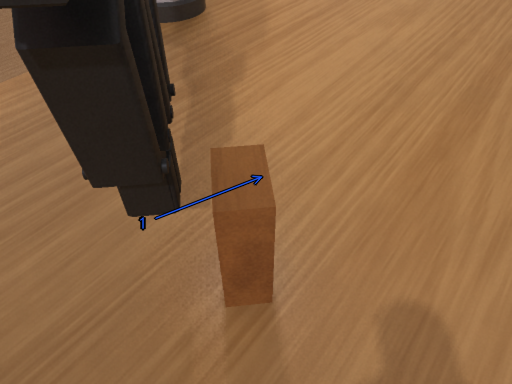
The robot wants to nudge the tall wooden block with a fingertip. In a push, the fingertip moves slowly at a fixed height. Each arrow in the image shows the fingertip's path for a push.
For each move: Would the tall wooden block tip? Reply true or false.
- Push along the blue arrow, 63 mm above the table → true
